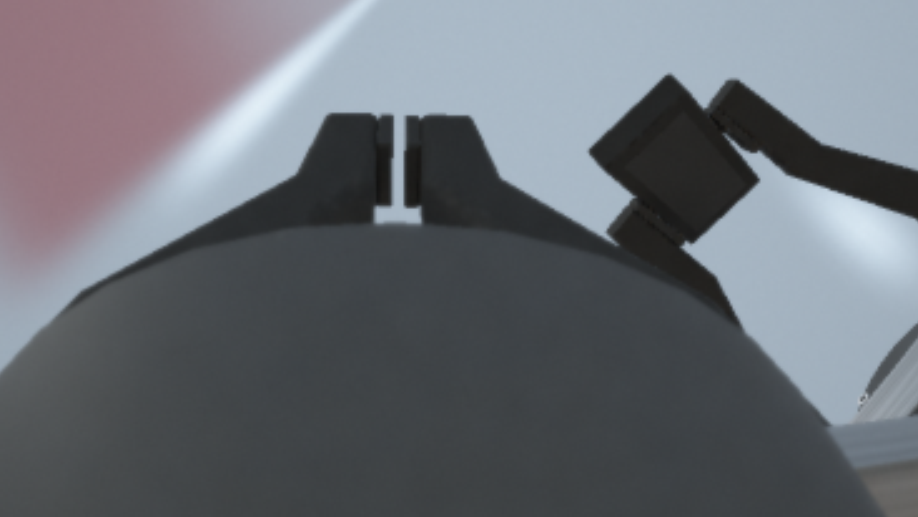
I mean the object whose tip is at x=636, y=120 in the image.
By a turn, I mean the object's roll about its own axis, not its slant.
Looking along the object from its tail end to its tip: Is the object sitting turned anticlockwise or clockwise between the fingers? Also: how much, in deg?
9° anticlockwise
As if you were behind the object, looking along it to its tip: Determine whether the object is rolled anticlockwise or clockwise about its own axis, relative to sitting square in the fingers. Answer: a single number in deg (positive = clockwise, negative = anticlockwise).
-9
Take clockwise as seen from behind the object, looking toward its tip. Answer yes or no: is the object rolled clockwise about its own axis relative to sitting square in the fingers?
no
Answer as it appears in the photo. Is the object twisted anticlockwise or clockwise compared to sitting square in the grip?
clockwise
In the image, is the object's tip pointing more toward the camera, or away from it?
toward
